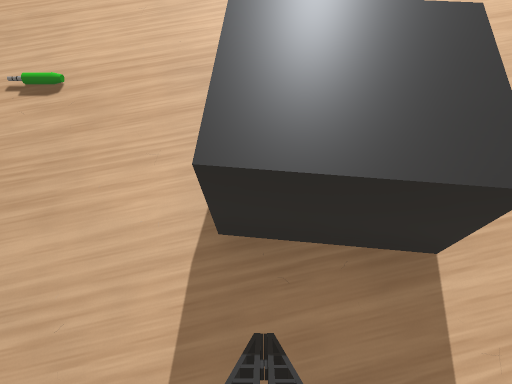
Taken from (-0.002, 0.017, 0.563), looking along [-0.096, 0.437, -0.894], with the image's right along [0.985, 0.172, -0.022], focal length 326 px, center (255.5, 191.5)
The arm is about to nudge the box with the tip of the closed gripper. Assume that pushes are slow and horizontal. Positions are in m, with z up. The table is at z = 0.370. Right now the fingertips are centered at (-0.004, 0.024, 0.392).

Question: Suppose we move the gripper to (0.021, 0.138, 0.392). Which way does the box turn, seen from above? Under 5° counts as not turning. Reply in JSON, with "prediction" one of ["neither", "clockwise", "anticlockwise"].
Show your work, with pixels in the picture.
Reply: The push goes from (263, 338) to (332, 148).
In the picture, it goes mostly up.
The center of mass is at (338, 129). Projected to the push's height, it's at (331, 149).
The push's line passes through the center of mass.
Pushing up, through the center of mass, slides it with almost no turn.
Answer: {"prediction": "neither"}
